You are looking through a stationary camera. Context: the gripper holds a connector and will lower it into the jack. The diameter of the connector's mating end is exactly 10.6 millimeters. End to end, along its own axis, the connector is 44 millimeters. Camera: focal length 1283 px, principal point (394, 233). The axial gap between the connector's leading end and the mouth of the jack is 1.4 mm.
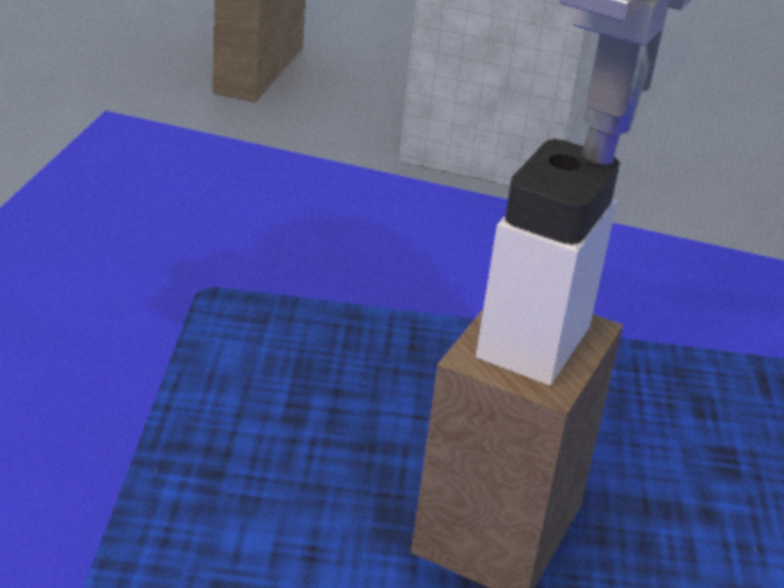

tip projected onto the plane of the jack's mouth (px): (595, 164)
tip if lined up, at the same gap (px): (565, 158)
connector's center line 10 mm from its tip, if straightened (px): (601, 134)

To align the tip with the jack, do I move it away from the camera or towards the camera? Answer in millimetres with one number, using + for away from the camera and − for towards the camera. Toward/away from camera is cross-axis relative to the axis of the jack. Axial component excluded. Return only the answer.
-2
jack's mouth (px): (564, 162)
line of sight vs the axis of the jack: 62 degrees
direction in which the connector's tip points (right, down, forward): [-0.17, 0.86, 0.49]
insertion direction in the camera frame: [-0.09, 0.84, 0.54]
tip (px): (596, 160)

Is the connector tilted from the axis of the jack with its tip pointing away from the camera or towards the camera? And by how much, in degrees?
4 degrees towards
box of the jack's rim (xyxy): [548, 154, 581, 170]
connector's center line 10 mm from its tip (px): (603, 133)
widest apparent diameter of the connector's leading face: 22 px
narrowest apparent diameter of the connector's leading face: 9 px

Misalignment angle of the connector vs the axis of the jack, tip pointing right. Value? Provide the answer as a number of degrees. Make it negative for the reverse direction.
-4
